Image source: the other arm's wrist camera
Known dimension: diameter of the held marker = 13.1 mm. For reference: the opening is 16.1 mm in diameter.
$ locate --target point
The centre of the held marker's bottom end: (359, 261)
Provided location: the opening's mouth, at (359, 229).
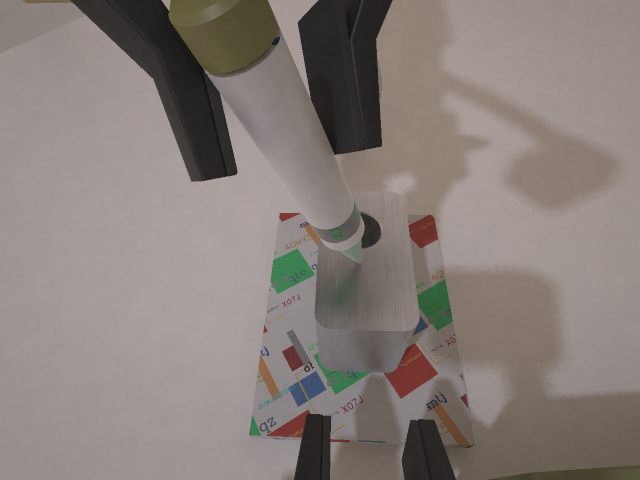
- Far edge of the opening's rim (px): (360, 212)
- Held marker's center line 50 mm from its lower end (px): (311, 174)
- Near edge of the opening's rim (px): (357, 247)
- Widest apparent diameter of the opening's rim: 44 px
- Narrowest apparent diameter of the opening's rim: 35 px
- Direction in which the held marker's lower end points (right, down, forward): [0.31, 0.44, 0.84]
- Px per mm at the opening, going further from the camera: 2.2
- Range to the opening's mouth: 13.5 cm
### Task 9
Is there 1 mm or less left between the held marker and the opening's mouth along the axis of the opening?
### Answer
Yes
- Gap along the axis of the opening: 0.6 mm
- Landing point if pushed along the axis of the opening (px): (359, 262)
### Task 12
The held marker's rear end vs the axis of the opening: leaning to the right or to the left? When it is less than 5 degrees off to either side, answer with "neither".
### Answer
Left
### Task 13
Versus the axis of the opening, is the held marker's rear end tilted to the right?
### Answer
No
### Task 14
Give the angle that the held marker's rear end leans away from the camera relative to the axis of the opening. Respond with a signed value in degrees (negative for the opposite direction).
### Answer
-10
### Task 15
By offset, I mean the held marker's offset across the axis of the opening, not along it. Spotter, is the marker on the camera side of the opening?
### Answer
Yes
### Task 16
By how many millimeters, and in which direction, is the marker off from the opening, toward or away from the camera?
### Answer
14.3 mm toward the camera
